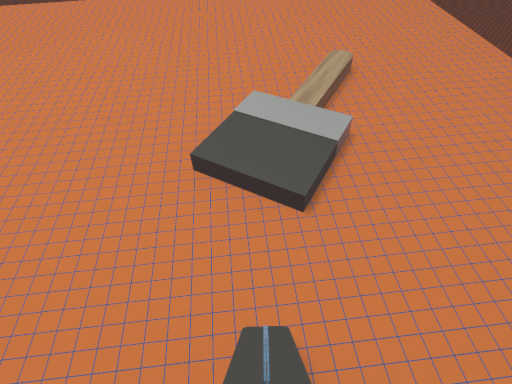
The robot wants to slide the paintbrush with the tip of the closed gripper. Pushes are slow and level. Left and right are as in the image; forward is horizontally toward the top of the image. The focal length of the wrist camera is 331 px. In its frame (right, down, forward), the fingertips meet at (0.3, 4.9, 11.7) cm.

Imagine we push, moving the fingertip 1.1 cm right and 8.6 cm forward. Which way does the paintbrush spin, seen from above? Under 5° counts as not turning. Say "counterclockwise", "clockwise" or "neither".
neither
